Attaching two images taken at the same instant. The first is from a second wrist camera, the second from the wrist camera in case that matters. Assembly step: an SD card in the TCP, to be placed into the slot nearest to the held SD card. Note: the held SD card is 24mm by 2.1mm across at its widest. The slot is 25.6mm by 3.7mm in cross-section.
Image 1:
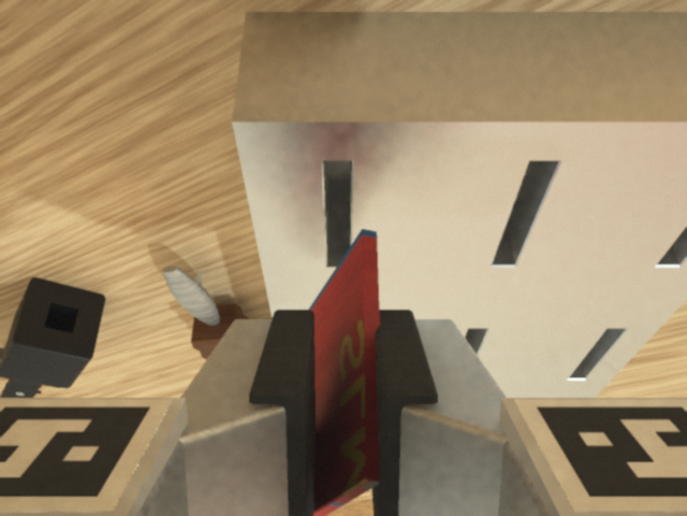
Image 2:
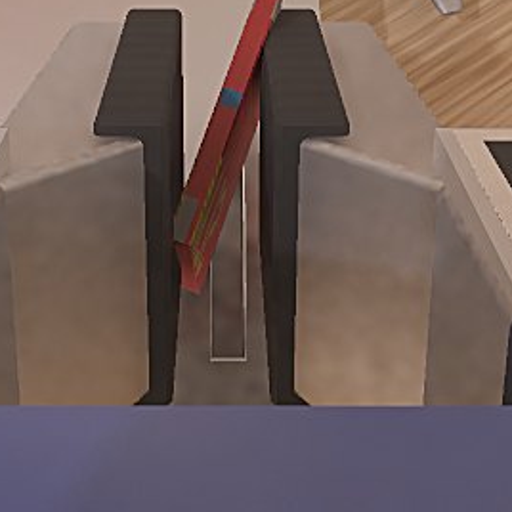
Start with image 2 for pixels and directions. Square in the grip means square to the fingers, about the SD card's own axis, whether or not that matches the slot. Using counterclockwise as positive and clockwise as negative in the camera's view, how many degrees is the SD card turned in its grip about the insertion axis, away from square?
-20°

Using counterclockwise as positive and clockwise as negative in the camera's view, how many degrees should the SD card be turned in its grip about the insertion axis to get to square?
+20°

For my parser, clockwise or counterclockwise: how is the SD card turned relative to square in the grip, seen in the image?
clockwise

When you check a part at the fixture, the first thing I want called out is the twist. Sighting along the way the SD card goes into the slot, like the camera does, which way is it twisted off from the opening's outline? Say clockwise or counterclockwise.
clockwise

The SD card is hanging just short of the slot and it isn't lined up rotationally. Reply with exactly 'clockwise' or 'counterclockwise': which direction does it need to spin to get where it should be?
counterclockwise

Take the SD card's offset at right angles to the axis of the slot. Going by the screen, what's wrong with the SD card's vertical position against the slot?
It's high
